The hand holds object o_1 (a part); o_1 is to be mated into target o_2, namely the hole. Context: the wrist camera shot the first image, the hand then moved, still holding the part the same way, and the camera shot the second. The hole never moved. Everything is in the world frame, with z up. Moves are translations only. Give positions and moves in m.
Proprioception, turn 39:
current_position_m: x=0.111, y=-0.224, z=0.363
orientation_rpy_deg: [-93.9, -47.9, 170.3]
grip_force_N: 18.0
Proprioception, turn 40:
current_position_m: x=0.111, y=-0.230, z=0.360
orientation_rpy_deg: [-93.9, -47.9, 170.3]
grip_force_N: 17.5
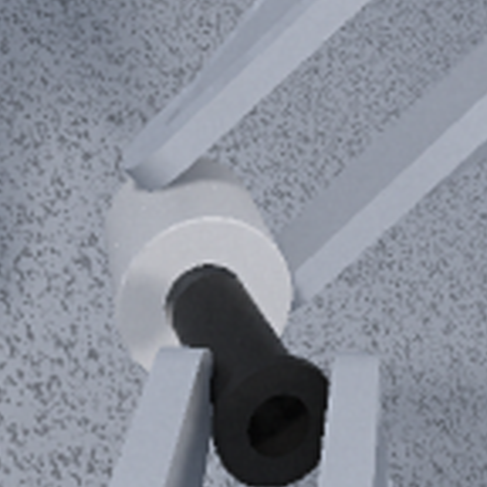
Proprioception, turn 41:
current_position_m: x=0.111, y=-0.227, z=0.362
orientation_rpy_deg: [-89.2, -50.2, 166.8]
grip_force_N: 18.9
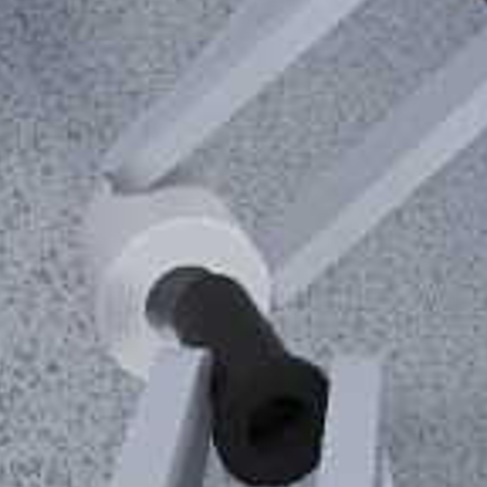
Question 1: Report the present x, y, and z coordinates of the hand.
x=0.111, y=-0.227, z=0.362
